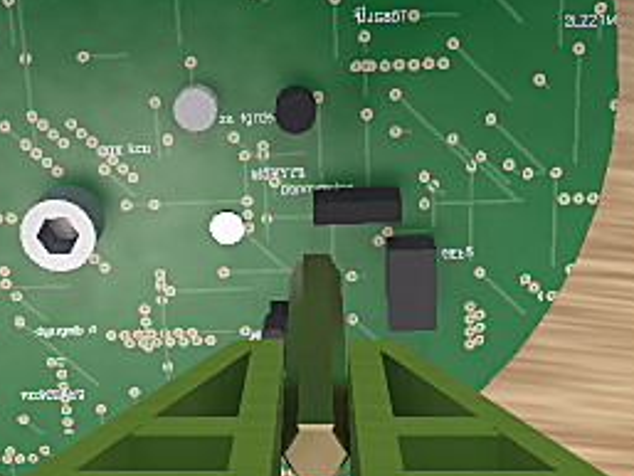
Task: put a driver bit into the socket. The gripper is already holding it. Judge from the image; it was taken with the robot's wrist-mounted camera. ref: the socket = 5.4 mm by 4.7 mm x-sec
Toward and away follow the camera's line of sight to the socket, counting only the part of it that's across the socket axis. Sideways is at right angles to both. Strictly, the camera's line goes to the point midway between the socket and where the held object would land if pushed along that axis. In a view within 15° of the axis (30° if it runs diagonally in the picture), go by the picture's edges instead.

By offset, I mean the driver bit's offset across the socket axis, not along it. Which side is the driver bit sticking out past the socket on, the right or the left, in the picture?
right
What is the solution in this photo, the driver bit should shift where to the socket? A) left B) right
A
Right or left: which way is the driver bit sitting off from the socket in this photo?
right
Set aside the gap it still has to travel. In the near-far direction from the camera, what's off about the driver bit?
It's too near the camera.
